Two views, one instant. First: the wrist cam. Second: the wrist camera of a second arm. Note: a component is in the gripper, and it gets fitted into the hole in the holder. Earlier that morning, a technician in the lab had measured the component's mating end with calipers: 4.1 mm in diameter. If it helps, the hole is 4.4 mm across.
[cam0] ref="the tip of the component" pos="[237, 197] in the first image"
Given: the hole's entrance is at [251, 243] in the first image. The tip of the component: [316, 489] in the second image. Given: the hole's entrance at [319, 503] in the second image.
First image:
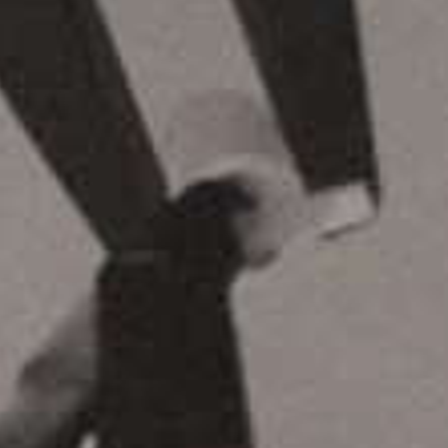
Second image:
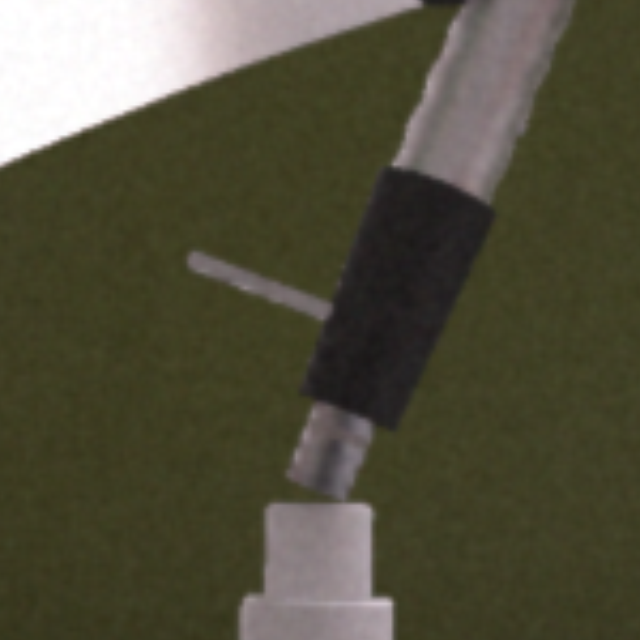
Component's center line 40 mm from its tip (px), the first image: [42, 428]
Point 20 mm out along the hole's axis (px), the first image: [282, 338]
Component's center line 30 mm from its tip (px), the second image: [494, 61]
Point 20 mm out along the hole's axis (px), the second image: [326, 208]
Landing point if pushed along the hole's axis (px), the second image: [315, 502]
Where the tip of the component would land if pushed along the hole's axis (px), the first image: [236, 194]
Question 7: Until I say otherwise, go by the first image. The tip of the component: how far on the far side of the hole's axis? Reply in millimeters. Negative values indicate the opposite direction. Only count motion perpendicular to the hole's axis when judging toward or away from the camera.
-3.9
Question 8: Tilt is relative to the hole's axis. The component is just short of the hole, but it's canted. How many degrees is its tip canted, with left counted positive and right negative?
-20.9°
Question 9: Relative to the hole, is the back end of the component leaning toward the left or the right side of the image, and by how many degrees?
Toward the left side, 20.9 degrees
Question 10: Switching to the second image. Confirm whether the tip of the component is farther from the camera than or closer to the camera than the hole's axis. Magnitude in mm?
Closer, 3.9 mm
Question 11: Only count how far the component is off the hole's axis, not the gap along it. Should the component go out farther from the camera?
Yes
